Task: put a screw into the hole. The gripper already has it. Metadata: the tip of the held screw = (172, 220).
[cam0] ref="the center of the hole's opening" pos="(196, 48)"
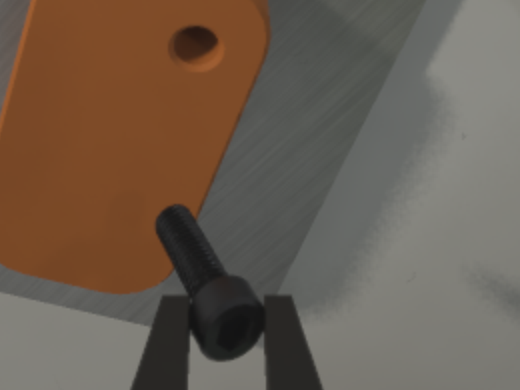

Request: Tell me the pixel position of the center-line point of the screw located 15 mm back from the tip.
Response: (210, 288)
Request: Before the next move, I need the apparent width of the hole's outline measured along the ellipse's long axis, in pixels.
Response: 46
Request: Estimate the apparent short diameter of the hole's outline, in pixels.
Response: 38
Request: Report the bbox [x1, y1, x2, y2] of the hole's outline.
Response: [173, 29, 219, 67]
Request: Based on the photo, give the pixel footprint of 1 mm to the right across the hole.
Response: 6.2
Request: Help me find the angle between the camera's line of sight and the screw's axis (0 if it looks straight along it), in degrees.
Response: 41.2
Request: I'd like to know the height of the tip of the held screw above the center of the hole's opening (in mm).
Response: 16.9
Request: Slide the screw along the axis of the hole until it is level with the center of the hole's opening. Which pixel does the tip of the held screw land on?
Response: (179, 144)
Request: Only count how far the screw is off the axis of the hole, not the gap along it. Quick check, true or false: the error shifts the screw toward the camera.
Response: False
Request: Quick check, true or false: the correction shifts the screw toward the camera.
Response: True
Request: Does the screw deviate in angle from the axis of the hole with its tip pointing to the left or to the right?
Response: left
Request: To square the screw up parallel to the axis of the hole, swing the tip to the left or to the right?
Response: right
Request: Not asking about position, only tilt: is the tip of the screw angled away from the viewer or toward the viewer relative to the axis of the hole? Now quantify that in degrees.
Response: 10.4° away
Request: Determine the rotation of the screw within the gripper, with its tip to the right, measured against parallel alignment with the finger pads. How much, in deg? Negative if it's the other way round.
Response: -23.5
